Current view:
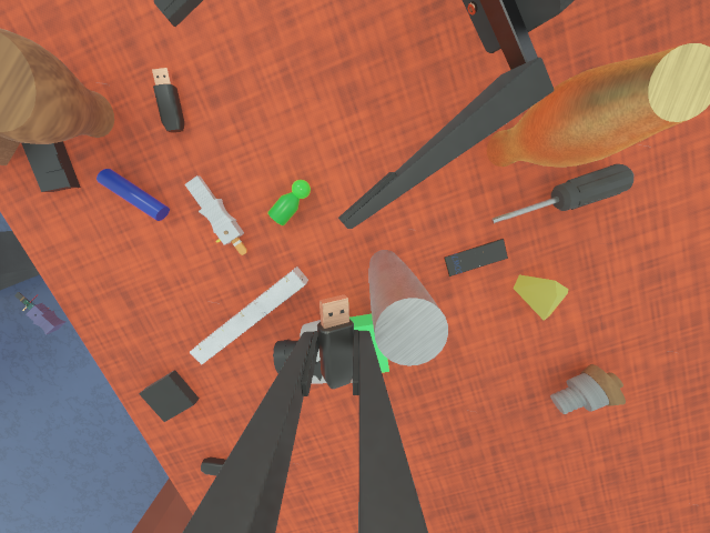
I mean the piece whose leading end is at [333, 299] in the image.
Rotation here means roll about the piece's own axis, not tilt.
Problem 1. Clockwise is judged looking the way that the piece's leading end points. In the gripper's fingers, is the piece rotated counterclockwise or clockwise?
Clockwise
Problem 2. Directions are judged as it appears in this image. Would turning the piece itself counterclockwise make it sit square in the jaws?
No
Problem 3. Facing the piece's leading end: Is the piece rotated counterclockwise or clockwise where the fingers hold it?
Counterclockwise
